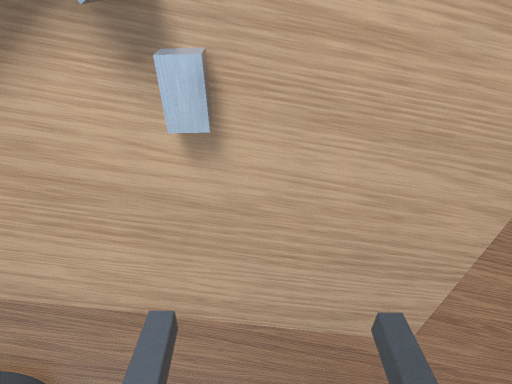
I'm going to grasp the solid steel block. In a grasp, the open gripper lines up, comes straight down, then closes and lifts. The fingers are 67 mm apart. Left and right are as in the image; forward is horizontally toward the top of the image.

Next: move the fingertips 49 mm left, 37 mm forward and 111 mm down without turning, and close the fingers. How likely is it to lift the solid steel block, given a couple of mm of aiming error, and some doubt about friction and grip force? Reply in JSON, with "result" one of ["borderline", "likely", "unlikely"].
{"result": "borderline"}

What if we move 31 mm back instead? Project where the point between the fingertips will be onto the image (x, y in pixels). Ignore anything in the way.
[273, 367]

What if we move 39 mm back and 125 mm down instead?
[263, 198]

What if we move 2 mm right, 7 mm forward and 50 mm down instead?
[273, 213]

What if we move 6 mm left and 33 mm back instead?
[259, 370]

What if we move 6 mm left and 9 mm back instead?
[259, 336]

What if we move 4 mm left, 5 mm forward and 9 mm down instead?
[262, 288]
